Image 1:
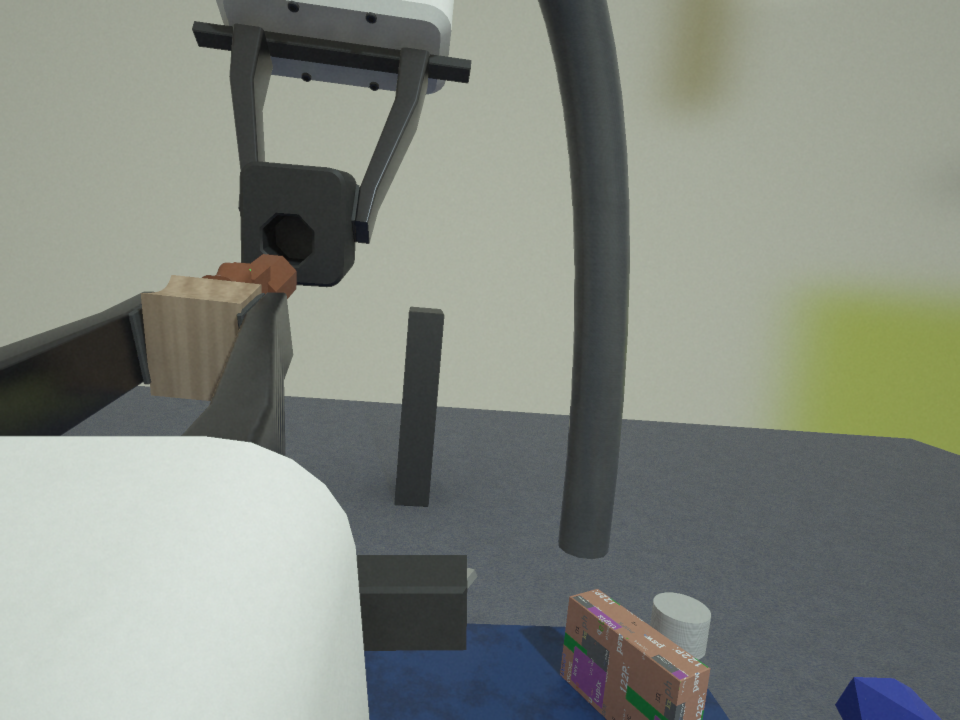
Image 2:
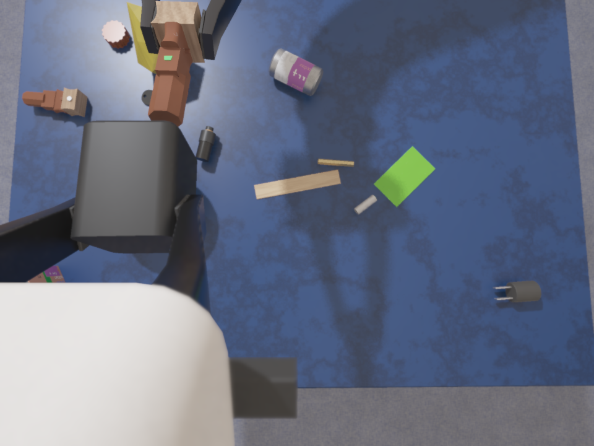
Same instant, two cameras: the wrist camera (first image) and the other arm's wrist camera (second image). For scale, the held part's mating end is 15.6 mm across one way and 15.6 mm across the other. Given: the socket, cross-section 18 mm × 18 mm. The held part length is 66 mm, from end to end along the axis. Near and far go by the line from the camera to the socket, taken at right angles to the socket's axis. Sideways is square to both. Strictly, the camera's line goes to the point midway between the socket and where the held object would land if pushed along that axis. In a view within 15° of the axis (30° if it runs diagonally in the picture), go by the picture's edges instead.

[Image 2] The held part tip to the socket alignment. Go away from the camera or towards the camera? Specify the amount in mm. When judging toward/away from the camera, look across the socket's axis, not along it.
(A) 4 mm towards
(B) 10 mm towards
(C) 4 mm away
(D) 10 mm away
B

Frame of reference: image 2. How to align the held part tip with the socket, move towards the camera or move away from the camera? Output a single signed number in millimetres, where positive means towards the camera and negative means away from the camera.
10

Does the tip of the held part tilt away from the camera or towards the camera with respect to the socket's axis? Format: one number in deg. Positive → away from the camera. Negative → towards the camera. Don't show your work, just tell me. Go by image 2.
-6

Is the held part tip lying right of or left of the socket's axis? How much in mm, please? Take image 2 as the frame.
right, 4 mm

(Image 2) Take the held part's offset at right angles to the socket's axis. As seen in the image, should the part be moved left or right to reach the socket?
Left

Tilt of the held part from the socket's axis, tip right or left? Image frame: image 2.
left
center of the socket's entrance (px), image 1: (287,240)
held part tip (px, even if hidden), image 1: (273,277)
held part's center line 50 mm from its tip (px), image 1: (219,327)
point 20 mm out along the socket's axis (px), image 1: (274,245)
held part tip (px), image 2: (165,120)
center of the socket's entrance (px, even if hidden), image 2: (154,148)
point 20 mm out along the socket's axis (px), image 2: (157,108)
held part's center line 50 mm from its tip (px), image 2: (179,44)
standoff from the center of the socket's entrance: 20 mm
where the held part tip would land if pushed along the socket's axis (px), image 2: (162,157)
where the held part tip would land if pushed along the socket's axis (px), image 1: (286,269)

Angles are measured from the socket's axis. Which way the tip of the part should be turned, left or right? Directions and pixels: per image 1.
It should be turned to the left.

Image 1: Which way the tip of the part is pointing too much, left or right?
It points too much to the right.
